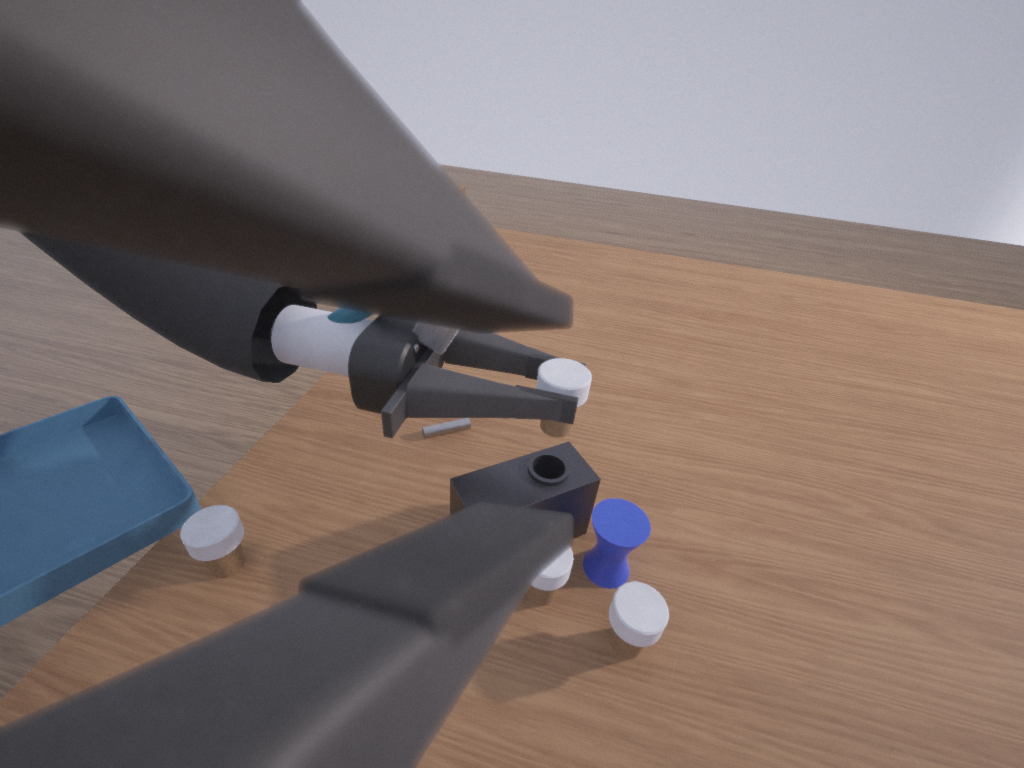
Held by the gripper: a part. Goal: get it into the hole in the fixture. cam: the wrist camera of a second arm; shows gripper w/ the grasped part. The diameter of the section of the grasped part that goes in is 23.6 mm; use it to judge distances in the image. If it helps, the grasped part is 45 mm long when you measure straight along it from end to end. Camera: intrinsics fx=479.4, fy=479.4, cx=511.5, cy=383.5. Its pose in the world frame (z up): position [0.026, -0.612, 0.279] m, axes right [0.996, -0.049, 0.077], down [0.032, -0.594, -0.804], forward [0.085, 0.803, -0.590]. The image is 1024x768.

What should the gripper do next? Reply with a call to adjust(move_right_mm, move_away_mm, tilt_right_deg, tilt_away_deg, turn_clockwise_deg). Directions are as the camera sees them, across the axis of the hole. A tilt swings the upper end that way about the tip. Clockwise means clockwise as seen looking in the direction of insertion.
adjust(0.1, 0.0, 0, 0, 0)

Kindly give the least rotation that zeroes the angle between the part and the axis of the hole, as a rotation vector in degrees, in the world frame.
[0, 0, 0]

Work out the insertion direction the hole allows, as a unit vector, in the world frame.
[0.00, 0.00, -1.00]

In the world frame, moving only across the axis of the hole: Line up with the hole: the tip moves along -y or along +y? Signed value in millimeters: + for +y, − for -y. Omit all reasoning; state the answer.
0

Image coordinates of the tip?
(555, 426)

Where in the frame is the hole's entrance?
(548, 466)

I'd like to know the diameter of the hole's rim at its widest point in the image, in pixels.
34

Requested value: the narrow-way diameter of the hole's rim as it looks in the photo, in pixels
24

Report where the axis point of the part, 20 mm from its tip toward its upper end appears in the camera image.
(559, 403)

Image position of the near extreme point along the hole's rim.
(546, 478)

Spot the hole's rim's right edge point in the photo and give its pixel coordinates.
(565, 469)

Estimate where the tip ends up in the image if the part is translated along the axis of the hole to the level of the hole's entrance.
(548, 466)

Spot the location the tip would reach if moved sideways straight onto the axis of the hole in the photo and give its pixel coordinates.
(555, 426)
